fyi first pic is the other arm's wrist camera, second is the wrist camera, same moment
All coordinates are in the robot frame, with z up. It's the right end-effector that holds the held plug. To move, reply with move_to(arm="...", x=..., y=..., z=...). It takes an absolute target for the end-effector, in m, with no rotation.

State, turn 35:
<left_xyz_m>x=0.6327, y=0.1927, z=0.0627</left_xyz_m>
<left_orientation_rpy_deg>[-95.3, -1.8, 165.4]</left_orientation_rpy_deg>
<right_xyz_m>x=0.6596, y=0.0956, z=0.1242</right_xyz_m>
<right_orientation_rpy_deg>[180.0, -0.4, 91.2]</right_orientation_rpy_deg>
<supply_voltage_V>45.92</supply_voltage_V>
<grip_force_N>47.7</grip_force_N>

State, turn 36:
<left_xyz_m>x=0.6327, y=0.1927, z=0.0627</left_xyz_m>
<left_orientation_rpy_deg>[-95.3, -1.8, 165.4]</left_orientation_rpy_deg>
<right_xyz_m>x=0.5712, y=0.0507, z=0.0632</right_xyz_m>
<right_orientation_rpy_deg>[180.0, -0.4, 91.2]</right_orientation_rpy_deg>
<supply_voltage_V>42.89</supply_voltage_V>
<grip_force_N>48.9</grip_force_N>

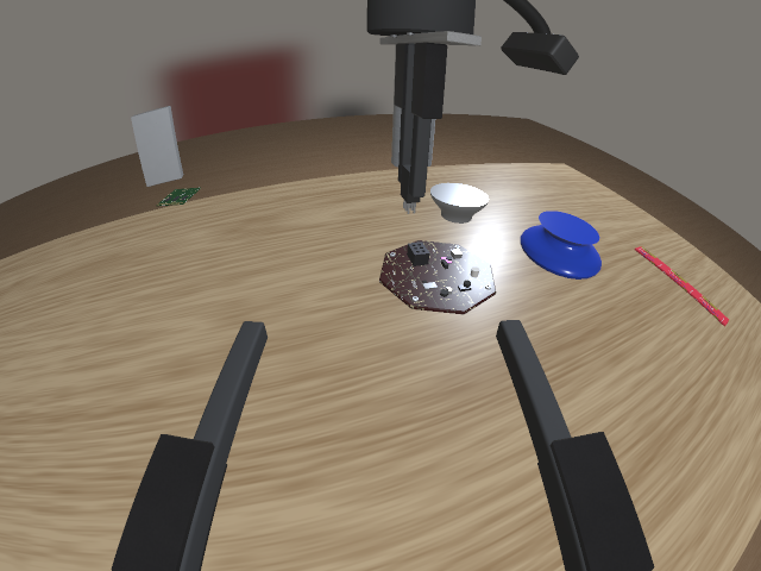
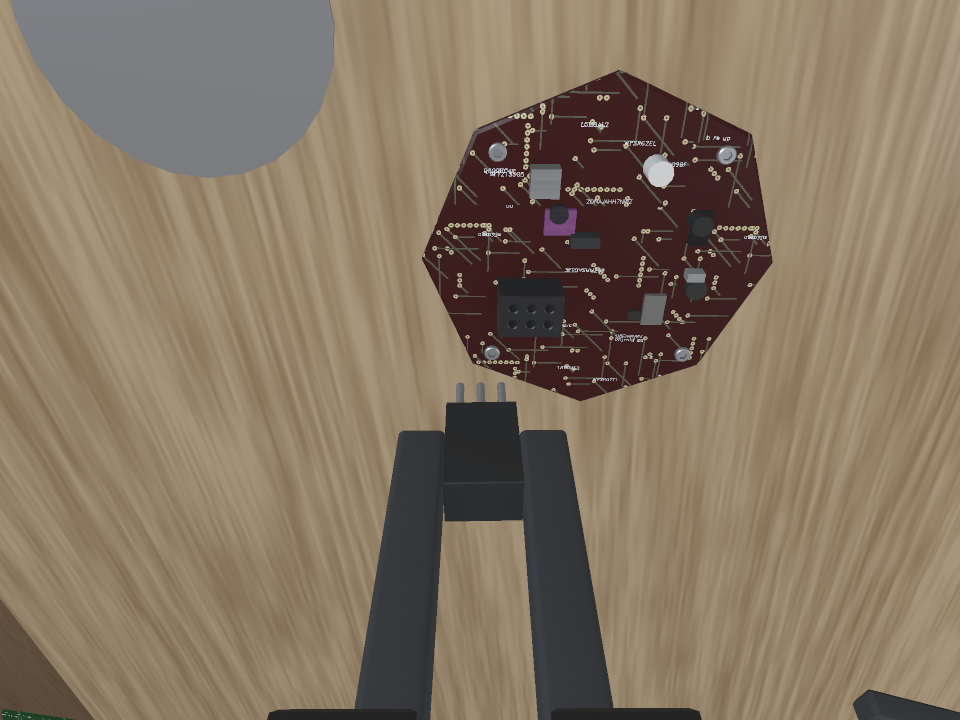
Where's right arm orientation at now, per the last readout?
[180.0, -0.4, 91.2]
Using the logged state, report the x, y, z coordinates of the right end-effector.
x=0.5712, y=0.0507, z=0.0632
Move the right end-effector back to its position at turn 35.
move_to(arm="right", x=0.6596, y=0.0956, z=0.1242)
